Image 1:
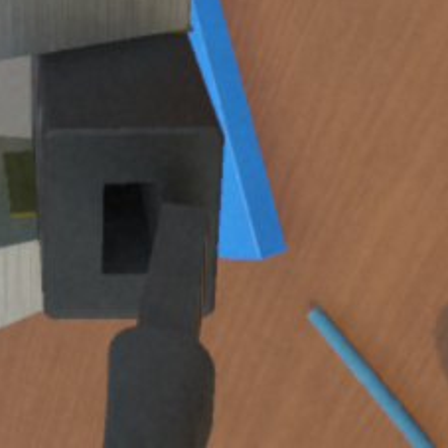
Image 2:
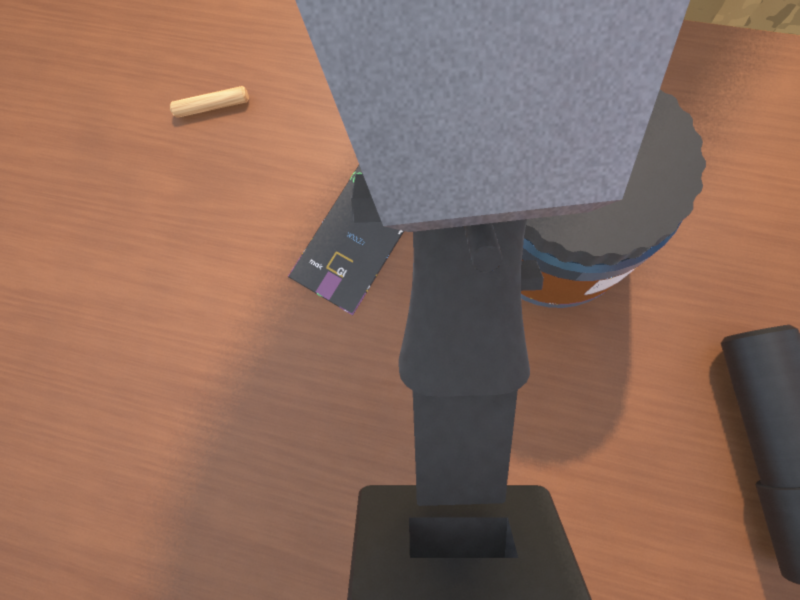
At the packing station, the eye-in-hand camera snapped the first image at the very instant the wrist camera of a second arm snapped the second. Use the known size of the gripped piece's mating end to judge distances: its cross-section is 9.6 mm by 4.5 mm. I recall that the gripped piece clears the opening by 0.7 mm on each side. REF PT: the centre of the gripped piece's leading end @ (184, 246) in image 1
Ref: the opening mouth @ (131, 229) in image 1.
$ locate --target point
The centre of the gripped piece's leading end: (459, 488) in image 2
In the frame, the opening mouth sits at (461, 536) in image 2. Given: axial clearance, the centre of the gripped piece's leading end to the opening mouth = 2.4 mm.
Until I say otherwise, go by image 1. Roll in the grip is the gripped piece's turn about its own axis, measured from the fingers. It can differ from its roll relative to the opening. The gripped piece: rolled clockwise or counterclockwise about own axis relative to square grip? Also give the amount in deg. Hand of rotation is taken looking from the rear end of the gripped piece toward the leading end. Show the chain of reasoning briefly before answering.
Across its leading end, its midline runs from (162, 243) to (206, 250)
Square in the fingers, that would run from (162, 243) to (206, 250)
So it's rolled about 0°
Final answer: 0°

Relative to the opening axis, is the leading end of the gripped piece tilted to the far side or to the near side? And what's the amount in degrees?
6° to the far side

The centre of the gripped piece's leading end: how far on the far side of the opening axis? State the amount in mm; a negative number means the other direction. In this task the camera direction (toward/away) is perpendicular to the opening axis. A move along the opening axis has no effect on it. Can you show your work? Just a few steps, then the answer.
Image 1: leading end at (184, 246), opening at (131, 229)
Image 2: leading end at (459, 488), opening at (461, 536)
Let g be the gap along the axis, d the offset away from image 1's camera, and s the offset to the right in image 1
s ≈ 4.7 mm
In image 1 it looks 2.3 mm out along the axis: 0.63 g + 0.78 d - 0.03 s = 2.3
In image 2 it looks -0.5 mm across the axis (right is positive): 0.94 d - 0.34 s = -0.5
Solving: g = 2.4 mm, d = 1.2 mm
Final answer: 1.2

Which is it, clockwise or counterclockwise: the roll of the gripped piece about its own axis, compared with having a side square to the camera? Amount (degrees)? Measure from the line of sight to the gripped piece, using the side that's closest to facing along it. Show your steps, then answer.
Across its leading end, its midline runs from (162, 243) to (206, 250)
Square to the camera, that would run from (162, 241) to (206, 252)
So it's rolled about 6° counterclockwise
Final answer: 6° counterclockwise

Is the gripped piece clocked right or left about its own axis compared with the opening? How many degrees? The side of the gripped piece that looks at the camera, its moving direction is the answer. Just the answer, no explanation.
0°

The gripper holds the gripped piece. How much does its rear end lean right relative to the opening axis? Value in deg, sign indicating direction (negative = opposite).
-15

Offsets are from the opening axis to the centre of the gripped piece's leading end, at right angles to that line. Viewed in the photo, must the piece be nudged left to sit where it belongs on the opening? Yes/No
Yes
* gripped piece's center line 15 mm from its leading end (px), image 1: (165, 356)
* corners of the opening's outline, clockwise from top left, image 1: (103, 183), (162, 182), (158, 274), (101, 274)
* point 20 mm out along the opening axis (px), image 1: (161, 390)
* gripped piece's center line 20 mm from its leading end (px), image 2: (463, 352)
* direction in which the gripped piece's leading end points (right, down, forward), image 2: [0.04, 0.82, 0.57]
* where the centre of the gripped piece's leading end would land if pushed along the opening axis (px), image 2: (458, 505)
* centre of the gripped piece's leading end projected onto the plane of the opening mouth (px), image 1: (180, 230)

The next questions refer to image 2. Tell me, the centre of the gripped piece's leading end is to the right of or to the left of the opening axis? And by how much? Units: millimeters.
0.5 mm left

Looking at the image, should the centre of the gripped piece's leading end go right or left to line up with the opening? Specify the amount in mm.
0.5 mm right
